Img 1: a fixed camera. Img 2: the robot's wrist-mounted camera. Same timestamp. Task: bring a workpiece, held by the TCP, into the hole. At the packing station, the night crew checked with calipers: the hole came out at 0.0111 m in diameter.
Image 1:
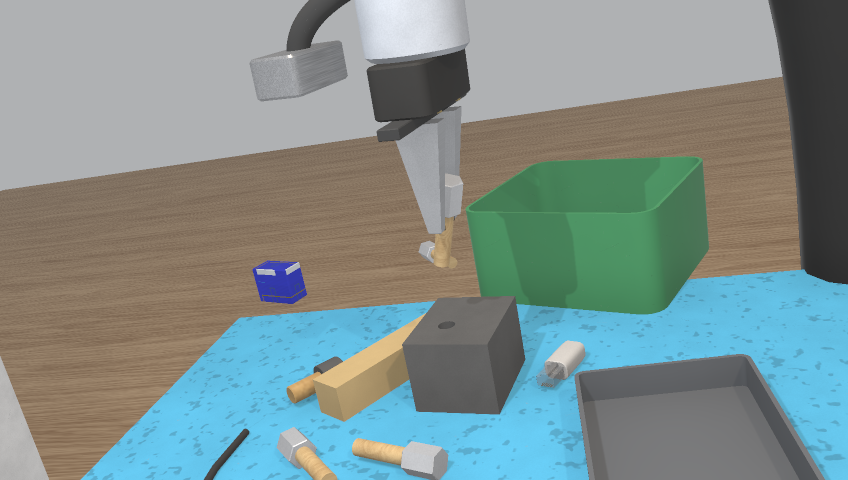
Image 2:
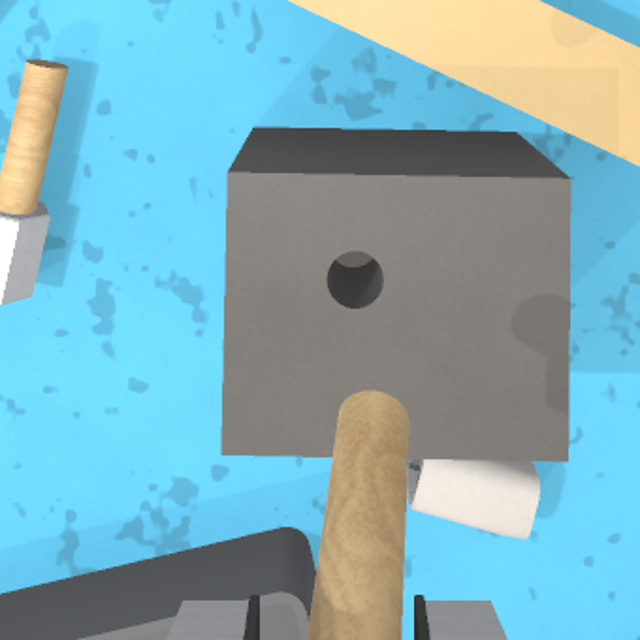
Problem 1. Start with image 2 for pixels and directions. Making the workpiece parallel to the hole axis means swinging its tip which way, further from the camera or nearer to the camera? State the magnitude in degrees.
further, 17 degrees
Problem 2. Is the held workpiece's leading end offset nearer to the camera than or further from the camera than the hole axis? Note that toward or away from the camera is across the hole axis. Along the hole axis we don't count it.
further
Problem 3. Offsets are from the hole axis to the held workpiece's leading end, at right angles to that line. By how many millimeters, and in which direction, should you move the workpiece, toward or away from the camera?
4.0 mm toward the camera
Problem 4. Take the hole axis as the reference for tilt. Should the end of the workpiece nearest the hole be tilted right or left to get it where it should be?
left
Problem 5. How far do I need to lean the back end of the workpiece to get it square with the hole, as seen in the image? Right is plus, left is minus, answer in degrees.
8°
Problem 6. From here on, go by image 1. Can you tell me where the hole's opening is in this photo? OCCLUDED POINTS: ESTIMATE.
[446, 325]
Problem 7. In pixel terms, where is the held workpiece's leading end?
[441, 262]
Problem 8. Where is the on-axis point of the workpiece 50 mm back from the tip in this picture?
[447, 189]
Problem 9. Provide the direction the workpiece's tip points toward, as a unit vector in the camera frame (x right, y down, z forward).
[-0.06, 0.86, 0.50]
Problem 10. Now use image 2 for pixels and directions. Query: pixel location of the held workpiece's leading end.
[373, 419]
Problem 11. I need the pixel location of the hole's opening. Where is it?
[355, 279]
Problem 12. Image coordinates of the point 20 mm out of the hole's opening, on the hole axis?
[357, 325]
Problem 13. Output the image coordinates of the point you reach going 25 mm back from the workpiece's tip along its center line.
[357, 606]
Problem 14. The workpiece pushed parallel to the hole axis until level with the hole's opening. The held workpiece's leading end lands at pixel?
[364, 300]
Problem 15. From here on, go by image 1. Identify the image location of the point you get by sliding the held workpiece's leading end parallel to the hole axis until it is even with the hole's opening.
[453, 323]
